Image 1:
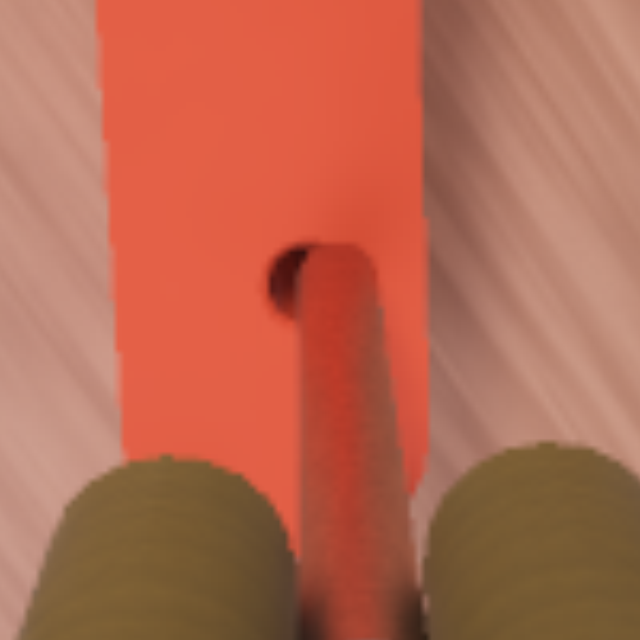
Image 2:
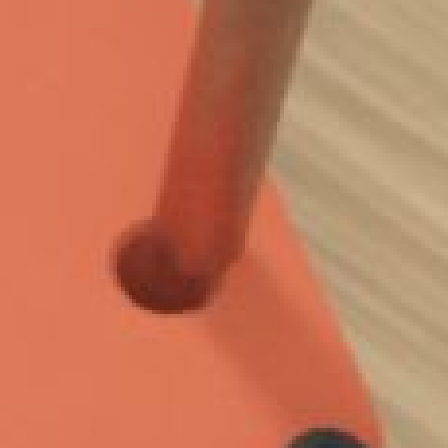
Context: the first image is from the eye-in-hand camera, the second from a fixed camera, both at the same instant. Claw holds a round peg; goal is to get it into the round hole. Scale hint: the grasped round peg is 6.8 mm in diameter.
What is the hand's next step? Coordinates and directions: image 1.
Move the round peg 2.4 mm to the left and 1.2 mm further from the camera. Then push it straight in.
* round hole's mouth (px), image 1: (308, 287)
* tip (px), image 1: (338, 280)
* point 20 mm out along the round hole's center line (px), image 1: (305, 370)
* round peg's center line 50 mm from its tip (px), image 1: (355, 545)
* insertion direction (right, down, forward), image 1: [-0.03, -0.19, 0.98]
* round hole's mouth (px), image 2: (166, 267)
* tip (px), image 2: (197, 233)
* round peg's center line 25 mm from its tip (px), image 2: (252, 21)
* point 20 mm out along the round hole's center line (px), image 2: (202, 104)
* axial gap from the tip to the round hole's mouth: 1.7 mm
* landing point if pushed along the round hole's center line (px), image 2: (194, 246)
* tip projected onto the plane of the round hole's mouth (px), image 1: (338, 274)
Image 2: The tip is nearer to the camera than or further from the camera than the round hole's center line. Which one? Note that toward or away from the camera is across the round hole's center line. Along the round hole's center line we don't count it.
further
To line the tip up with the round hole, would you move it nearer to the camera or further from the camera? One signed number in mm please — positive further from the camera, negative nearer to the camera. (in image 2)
-2.2
